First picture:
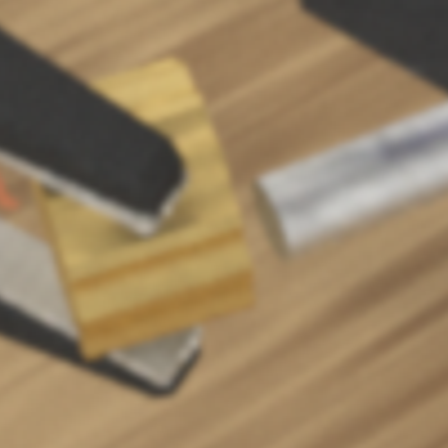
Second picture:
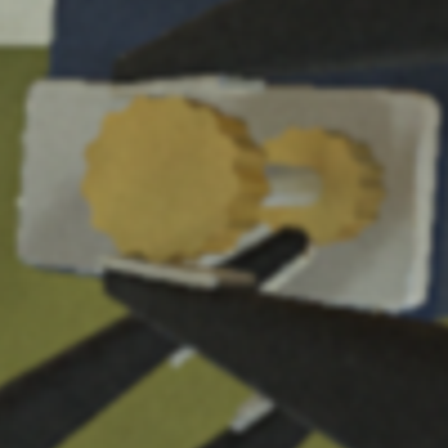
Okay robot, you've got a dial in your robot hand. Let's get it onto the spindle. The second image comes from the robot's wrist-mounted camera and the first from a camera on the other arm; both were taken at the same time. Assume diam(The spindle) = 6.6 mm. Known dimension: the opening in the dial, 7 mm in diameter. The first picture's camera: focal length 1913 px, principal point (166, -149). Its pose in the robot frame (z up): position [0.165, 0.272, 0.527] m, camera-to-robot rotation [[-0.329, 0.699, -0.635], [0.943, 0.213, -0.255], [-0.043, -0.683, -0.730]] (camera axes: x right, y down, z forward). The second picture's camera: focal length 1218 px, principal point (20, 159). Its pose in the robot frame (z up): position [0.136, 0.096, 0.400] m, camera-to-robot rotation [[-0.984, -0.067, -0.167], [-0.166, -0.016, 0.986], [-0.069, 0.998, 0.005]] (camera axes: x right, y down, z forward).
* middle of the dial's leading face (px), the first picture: (212, 181)
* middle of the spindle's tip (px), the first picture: (270, 221)
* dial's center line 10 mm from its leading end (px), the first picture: (88, 220)
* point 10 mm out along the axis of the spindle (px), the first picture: (149, 270)
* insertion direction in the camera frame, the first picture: [0.92, -0.32, 0.25]
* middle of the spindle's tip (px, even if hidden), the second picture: (166, 180)
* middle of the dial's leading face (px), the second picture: (194, 181)
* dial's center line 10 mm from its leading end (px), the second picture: (166, 178)
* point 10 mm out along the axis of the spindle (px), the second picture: (130, 178)
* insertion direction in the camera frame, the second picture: [0.55, 0.03, 0.84]
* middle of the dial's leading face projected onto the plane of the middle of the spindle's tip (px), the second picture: (202, 182)
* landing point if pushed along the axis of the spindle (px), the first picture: (241, 170)

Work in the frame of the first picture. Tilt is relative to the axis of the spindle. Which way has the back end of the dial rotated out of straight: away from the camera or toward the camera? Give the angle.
Away from the camera, 5°

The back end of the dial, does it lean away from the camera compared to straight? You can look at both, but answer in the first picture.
Yes

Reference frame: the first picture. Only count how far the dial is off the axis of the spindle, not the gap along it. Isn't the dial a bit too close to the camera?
No

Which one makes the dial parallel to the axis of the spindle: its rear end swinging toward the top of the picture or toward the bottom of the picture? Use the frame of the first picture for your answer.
down

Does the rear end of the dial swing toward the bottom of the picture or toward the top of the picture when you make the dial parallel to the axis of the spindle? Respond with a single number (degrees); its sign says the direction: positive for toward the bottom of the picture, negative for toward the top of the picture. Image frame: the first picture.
4

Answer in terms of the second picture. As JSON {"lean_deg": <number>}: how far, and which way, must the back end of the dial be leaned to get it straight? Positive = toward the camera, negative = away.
{"lean_deg": -6}

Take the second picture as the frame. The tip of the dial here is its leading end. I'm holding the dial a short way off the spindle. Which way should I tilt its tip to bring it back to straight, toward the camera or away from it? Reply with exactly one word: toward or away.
toward
